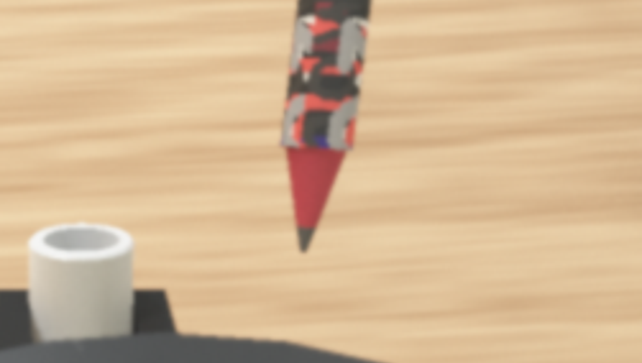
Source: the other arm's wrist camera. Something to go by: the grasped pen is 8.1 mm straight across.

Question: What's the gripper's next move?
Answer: Swing the grasped pen's back end 3° to the left and 15° nearer to the camera, pivoting on its leading end. Move the grasped pen 2.64 cm to the left and 0.26 cm further from the camera. Then slide it straight in.
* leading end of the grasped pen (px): (303, 252)
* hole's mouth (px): (81, 239)
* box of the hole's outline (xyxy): [42, 227, 120, 252]
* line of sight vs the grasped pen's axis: 86°
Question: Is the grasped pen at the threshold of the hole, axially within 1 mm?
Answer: yes
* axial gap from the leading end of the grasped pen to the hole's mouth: 0.02 cm
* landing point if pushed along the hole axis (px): (303, 254)
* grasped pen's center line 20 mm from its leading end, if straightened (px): (320, 79)
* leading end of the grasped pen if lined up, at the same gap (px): (81, 237)
